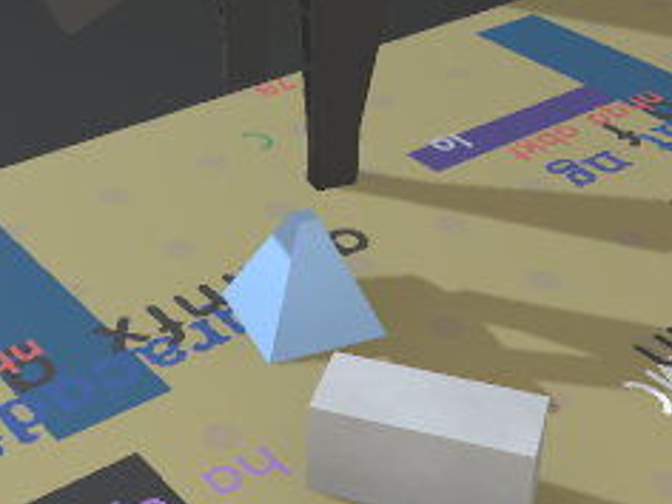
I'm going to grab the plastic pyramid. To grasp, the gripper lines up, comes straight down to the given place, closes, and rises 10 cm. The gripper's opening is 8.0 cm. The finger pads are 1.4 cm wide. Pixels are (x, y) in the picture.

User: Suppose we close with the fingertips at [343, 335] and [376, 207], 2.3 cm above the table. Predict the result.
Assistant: It slips out as the fingers close.
